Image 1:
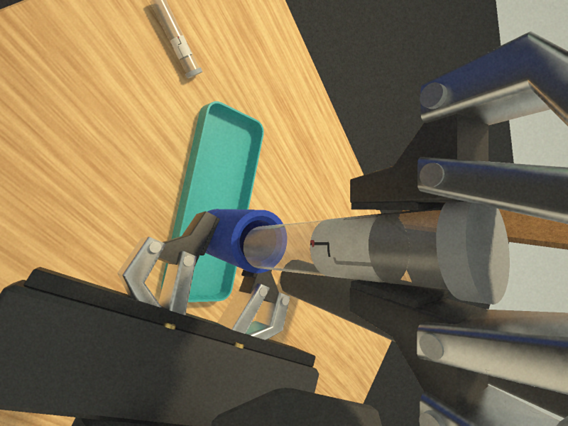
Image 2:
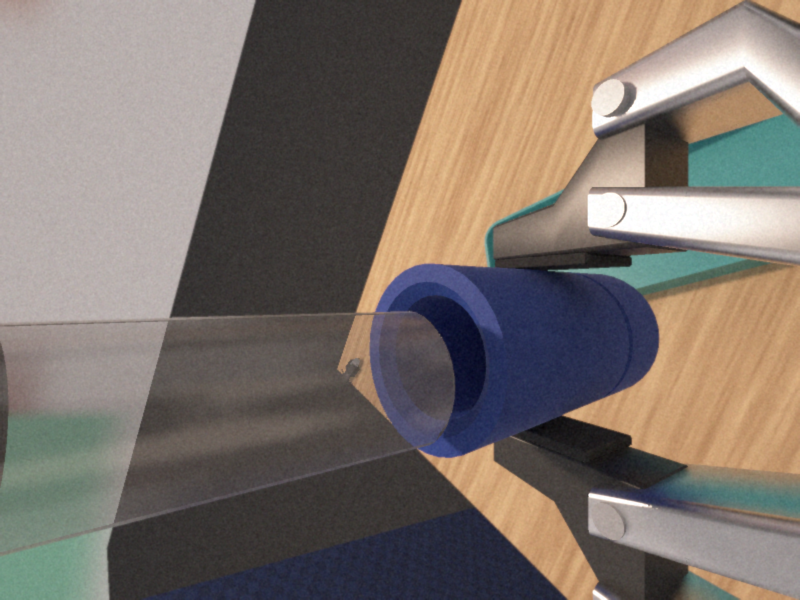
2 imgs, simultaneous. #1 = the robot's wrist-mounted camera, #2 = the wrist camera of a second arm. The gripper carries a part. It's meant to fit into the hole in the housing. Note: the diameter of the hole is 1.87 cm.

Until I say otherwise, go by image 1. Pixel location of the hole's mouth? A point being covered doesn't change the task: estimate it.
(260, 241)

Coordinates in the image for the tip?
(260, 247)

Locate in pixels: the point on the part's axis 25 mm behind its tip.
(297, 247)

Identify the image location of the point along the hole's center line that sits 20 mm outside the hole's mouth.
(285, 246)

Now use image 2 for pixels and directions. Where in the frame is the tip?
(415, 376)

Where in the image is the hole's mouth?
(426, 358)

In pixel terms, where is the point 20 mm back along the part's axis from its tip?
(263, 397)

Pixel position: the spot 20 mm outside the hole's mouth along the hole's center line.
(302, 377)

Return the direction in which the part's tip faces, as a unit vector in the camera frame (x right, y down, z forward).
[0.83, 0.01, 0.56]

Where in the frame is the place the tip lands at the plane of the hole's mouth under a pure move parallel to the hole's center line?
(440, 371)

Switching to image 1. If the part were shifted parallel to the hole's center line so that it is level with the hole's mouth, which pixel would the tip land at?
(255, 246)

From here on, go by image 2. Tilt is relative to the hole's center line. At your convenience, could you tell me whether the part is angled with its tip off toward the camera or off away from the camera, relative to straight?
Toward

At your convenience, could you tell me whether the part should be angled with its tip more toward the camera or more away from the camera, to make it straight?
Away

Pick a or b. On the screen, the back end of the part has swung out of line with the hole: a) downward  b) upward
b

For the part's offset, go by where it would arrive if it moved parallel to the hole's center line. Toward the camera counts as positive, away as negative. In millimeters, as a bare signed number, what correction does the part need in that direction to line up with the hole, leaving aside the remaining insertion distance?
-2.4
